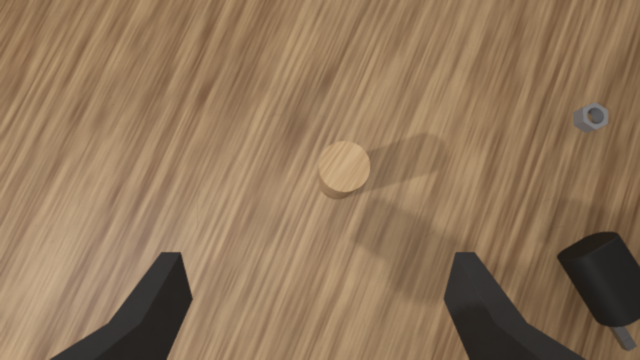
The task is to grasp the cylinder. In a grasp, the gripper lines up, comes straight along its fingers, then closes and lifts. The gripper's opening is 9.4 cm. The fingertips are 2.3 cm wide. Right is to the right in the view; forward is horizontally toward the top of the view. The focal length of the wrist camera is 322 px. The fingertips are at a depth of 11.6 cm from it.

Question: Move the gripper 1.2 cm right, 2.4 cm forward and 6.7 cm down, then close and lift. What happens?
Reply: It slips out as the fingers close.

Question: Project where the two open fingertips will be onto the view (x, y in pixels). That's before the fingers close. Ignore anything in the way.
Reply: (257, 212) and (421, 212)

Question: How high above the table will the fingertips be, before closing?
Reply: 2.4 cm
